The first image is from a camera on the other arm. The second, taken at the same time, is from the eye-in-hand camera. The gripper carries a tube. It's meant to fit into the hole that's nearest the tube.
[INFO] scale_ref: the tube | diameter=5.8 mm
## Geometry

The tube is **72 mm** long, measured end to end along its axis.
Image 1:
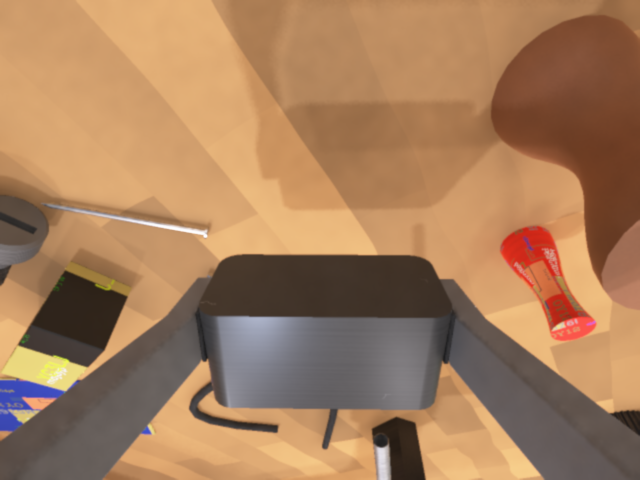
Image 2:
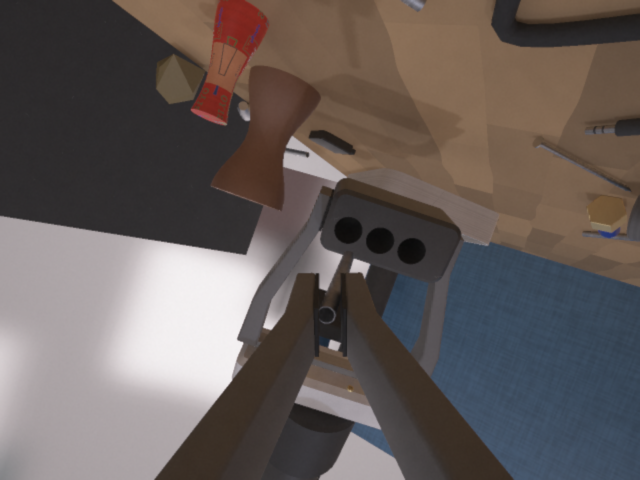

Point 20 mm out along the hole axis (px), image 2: x=348, y=242
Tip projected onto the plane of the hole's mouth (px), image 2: x=348, y=239
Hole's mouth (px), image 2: x=348, y=230
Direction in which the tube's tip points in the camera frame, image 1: [-0.12, -0.85, -0.51]
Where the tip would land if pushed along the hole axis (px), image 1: x=386, y=388

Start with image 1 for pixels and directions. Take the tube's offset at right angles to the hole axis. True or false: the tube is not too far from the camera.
True

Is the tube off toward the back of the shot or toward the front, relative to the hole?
Toward the front

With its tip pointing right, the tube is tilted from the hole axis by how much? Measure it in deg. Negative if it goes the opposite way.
-6

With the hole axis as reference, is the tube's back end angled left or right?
Right

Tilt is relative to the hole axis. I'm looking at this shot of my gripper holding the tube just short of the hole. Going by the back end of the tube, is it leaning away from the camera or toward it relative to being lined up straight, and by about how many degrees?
Away from the camera, 6°

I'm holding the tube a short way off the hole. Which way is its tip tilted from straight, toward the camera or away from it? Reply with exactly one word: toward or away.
toward
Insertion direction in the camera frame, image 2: [0.08, -0.33, 0.94]
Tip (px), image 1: x=381, y=440
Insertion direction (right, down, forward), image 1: [0.00, -0.89, -0.45]
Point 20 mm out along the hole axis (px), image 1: x=385, y=417
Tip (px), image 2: x=348, y=256
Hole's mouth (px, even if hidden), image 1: x=389, y=378
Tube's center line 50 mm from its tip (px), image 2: x=335, y=291

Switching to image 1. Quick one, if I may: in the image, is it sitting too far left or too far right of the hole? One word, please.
left

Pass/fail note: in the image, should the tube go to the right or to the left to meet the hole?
To the right

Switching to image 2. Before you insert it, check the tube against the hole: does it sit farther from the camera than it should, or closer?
Farther

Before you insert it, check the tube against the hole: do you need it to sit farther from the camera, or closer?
Closer
